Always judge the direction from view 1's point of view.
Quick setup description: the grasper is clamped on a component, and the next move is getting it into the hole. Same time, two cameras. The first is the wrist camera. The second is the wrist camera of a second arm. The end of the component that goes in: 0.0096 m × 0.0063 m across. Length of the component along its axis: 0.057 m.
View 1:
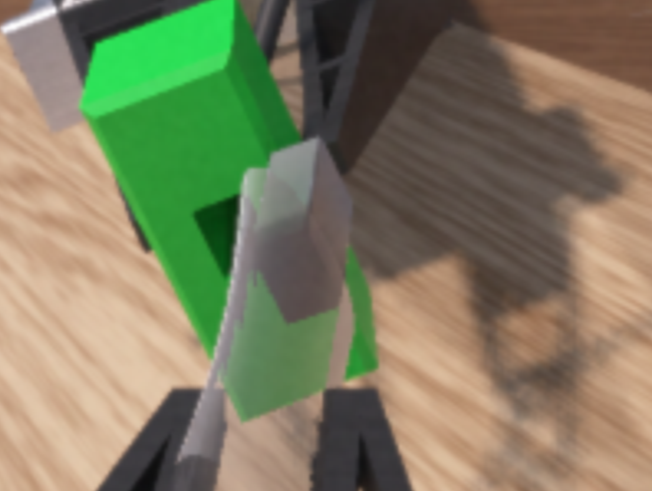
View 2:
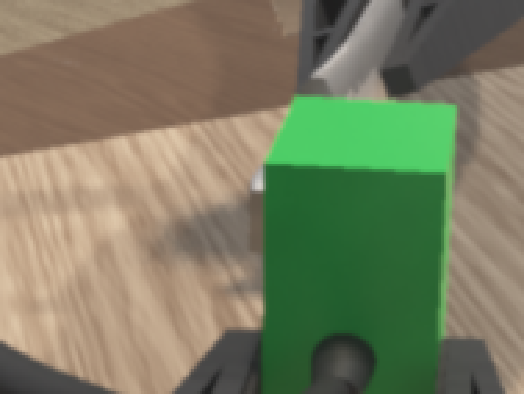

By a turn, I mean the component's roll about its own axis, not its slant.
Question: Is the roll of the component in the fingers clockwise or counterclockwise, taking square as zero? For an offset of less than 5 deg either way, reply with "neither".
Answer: counterclockwise
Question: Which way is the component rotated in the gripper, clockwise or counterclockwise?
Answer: counterclockwise
